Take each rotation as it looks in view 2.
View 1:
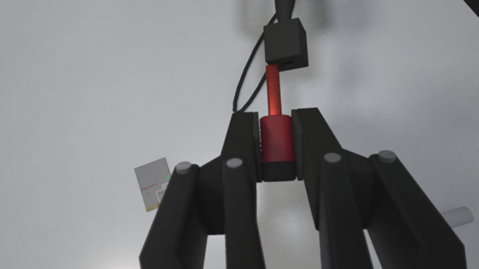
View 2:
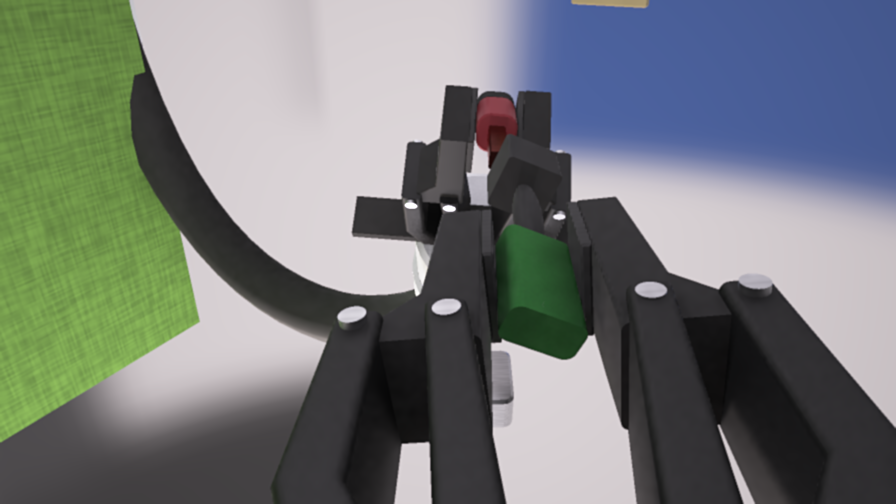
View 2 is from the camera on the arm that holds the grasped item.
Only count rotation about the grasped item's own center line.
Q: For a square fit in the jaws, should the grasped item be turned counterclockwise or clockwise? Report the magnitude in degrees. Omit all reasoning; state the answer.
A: counterclockwise, 29°
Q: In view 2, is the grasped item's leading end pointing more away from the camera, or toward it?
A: away
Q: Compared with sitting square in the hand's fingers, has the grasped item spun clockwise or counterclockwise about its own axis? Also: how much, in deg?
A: clockwise, 29°
